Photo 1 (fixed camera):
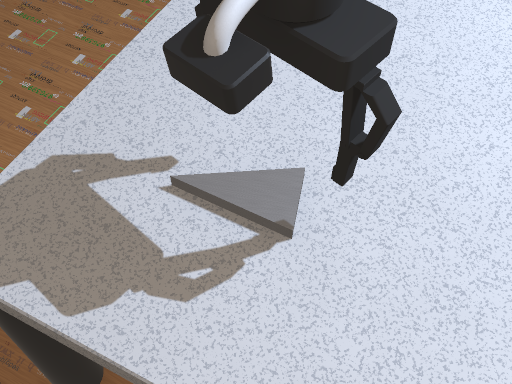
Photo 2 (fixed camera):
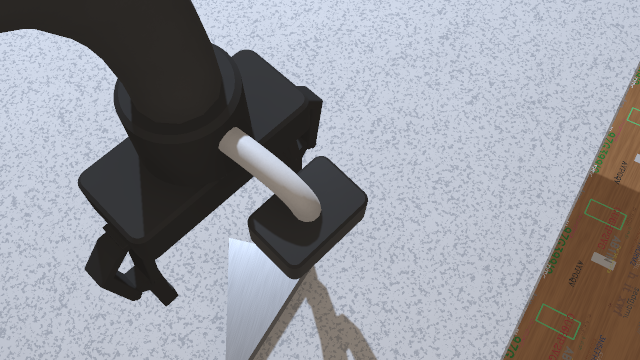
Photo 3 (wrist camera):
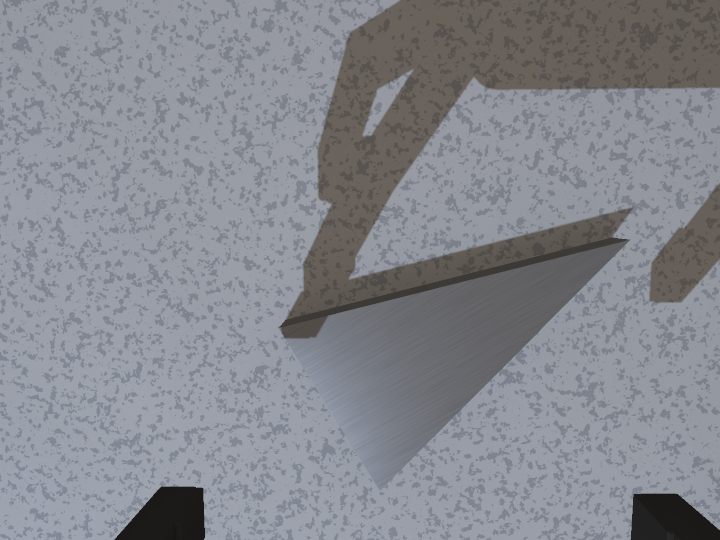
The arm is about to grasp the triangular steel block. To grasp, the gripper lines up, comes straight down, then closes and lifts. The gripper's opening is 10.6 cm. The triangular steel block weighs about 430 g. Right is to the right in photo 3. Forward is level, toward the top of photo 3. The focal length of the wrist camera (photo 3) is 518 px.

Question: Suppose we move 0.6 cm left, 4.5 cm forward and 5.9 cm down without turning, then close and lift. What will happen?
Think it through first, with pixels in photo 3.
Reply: Open fingertips: (239, 296) and (540, 297)
Their height above the table: 0.6 cm
Way in: a finger hits the triangular steel block at (550, 282).
Answer: A finger hits the triangular steel block on the way in.

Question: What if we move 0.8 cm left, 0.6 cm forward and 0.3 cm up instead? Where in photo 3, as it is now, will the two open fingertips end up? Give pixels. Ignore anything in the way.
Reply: (165, 497) and (604, 503)
